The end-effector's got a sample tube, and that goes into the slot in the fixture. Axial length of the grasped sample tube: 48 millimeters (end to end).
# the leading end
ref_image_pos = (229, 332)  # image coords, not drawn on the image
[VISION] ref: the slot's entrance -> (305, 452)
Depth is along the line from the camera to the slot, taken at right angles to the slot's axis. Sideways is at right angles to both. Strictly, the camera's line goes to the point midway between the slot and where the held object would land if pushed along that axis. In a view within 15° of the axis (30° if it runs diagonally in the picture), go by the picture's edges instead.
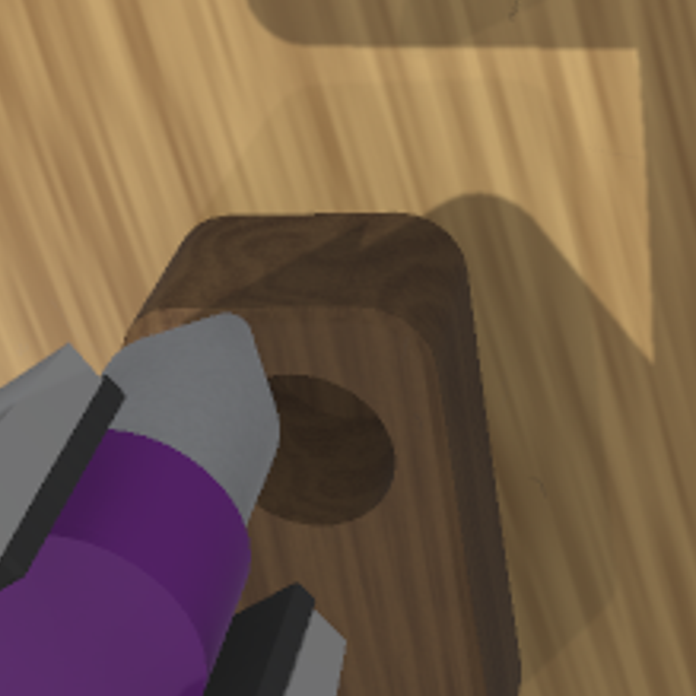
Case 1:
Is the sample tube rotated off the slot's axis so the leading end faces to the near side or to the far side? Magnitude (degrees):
0 deg
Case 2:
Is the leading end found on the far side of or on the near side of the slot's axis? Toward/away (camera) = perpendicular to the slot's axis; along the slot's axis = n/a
Near side
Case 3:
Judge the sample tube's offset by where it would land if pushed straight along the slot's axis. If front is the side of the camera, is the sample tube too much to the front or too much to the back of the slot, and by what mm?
Too much to the front, 12.9 mm.
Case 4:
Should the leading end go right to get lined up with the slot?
Yes
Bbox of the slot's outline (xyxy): [217, 375, 395, 525]
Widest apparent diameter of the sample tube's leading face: 44 px
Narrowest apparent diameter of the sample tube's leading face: 36 px
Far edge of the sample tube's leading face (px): (222, 348)
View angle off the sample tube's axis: 34 deg
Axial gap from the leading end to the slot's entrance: 4.6 mm
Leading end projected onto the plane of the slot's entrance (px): (241, 309)
